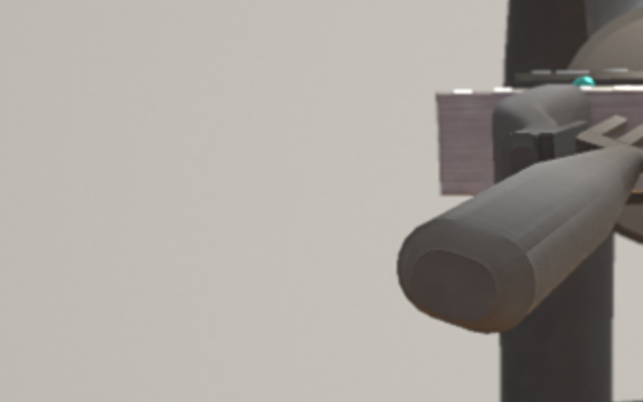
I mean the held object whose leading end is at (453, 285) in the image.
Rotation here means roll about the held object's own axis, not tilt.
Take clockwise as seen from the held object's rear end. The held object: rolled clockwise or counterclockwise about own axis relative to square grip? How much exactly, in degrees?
19 degrees counterclockwise

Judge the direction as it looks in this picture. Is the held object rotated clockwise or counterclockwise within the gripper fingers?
Clockwise

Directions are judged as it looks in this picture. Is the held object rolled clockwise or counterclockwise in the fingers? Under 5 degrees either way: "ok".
Clockwise

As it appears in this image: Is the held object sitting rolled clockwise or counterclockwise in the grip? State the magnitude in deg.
19 degrees clockwise

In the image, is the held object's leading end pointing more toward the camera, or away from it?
Toward
